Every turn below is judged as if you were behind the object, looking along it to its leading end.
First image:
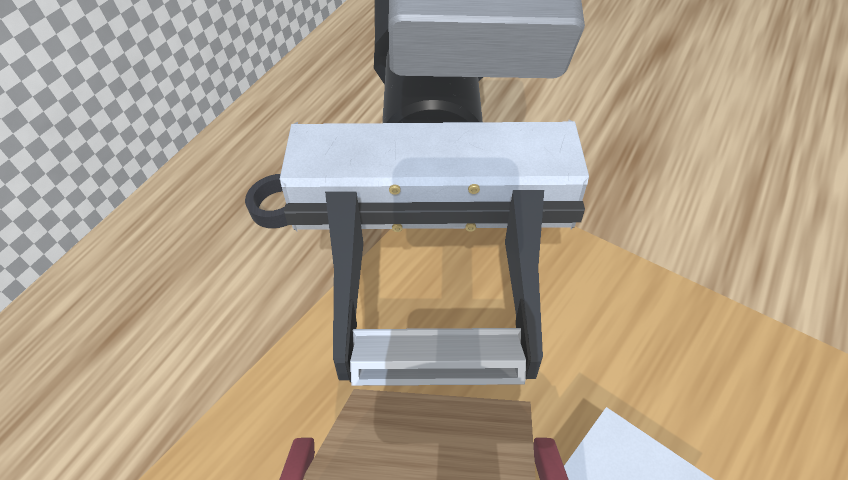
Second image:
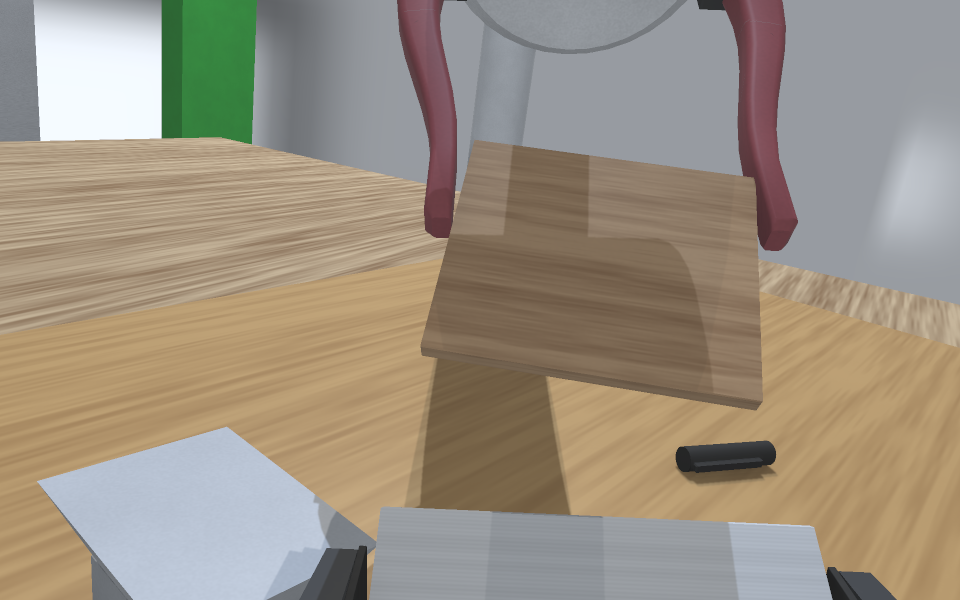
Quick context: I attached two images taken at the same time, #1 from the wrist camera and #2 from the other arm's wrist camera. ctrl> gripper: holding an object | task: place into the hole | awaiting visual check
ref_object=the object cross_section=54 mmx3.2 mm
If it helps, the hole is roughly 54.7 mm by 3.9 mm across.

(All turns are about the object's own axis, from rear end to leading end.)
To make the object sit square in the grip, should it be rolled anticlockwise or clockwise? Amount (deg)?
0.4 deg anticlockwise

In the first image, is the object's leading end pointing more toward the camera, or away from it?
Away
